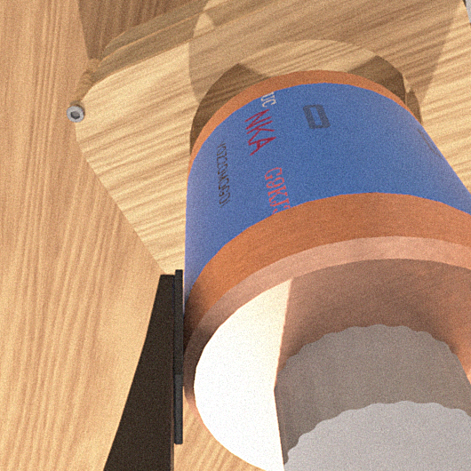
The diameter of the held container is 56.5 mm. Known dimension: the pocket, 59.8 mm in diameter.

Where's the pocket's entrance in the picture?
(303, 146)
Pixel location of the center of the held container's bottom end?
(304, 175)
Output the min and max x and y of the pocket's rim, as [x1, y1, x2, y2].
[189, 39, 422, 232]
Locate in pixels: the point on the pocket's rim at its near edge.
(282, 43)
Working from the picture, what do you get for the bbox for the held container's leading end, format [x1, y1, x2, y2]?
[196, 75, 415, 257]
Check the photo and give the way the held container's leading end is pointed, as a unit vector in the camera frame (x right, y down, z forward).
[0.02, -0.52, 0.86]
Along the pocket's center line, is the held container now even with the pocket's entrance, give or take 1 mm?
no
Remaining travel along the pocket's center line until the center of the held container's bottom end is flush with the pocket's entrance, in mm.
13 mm
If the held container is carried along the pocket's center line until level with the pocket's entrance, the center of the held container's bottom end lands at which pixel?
(298, 145)
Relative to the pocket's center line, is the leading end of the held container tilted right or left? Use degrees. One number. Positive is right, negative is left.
-3
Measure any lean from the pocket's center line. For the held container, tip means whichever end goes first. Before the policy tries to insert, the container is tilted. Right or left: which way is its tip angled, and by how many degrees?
Left, 3 degrees
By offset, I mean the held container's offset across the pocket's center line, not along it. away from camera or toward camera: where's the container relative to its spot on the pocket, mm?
toward camera, 1 mm
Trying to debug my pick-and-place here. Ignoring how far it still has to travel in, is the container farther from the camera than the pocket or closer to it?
Closer
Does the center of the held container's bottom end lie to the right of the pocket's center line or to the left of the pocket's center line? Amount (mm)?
left, 1 mm
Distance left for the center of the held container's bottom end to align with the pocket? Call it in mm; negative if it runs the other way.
-1
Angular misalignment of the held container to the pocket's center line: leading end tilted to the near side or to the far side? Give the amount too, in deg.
far side, 3 deg
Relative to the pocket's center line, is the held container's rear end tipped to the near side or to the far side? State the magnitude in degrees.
near side, 3 deg
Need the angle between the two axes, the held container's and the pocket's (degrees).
4 deg
